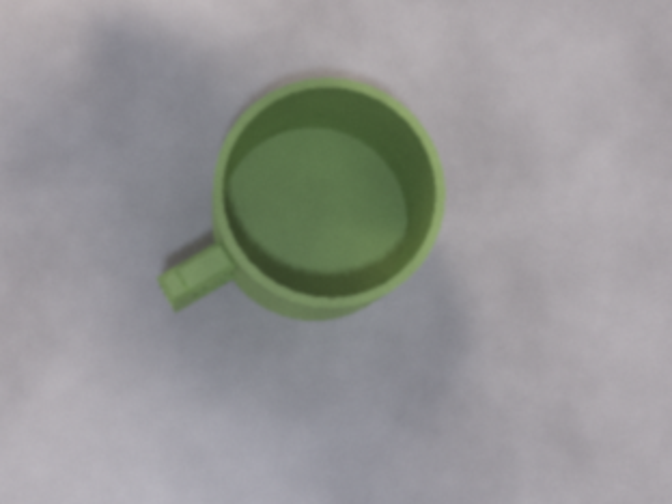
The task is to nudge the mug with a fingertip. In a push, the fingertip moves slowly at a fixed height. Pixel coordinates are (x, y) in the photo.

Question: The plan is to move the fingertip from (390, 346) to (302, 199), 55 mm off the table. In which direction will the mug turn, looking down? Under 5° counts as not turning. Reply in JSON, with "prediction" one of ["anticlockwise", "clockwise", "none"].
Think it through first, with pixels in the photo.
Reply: In the photo, it goes mostly up.
The center of mass is at (306, 216). Projected to the push's height, it's at (311, 207).
The push's line passes through the center of mass.
Pushing up, through the center of mass, slides it with almost no turn.
Answer: {"prediction": "none"}
